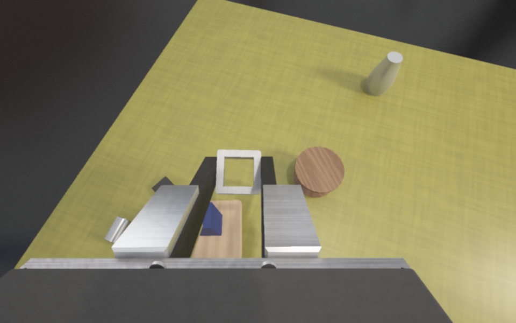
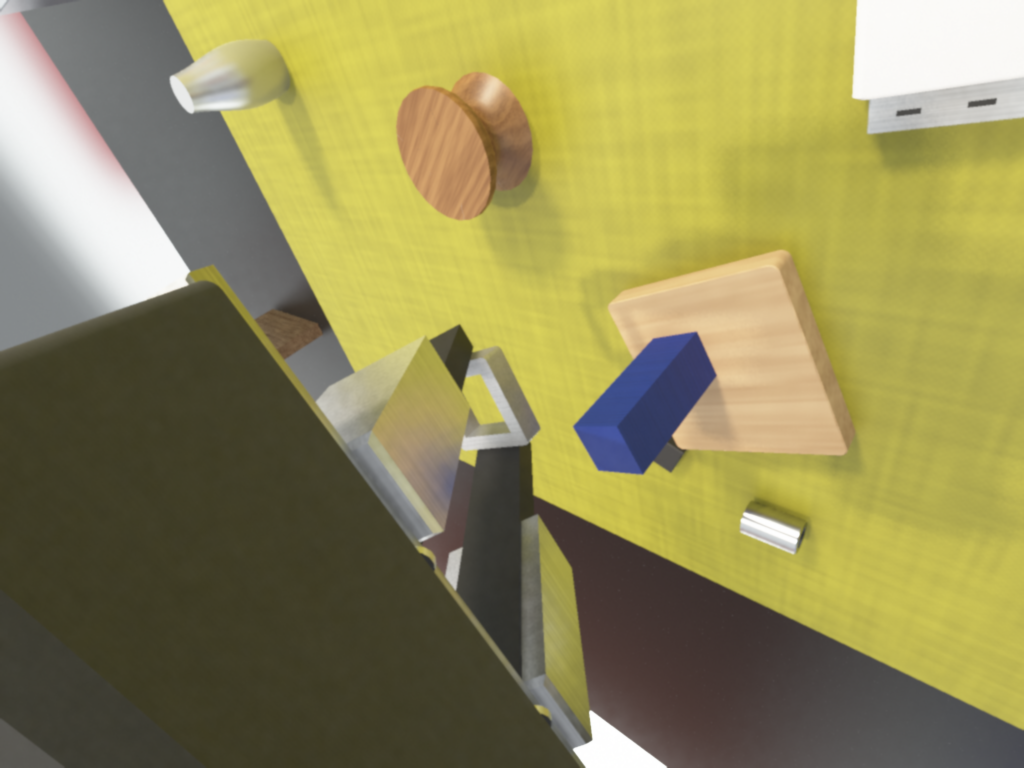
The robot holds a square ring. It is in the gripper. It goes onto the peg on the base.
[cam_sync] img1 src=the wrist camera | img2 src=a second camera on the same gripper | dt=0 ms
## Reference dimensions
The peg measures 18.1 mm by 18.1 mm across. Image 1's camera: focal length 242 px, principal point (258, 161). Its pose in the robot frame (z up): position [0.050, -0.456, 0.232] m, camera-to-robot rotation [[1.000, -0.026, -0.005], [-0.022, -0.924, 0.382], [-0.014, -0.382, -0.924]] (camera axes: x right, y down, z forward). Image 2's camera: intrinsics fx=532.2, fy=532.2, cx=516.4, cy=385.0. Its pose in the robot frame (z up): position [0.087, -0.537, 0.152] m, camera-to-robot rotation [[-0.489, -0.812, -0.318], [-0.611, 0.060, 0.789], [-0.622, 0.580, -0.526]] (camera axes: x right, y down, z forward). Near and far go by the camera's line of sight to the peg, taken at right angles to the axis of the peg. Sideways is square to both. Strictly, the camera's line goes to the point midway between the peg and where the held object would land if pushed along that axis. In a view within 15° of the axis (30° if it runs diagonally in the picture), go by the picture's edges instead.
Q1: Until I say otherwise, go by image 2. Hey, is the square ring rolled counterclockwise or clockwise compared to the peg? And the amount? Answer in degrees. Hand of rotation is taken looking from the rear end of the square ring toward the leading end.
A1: 1 deg clockwise

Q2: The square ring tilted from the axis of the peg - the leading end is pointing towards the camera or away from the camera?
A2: away
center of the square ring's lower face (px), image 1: (238, 173)
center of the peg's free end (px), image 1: (198, 215)
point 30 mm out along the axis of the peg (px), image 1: (185, 206)
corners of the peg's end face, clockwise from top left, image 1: (186, 202), (211, 202), (210, 228), (183, 228)
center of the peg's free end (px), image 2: (606, 450)
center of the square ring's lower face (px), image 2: (487, 394)
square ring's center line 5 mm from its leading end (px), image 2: (478, 403)
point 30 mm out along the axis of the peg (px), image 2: (548, 520)
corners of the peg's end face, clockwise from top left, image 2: (572, 426), (616, 426), (643, 474), (598, 470)
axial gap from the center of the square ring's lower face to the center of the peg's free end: 9.5 mm
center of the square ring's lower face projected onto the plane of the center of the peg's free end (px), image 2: (506, 377)
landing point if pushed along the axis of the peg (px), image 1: (240, 177)
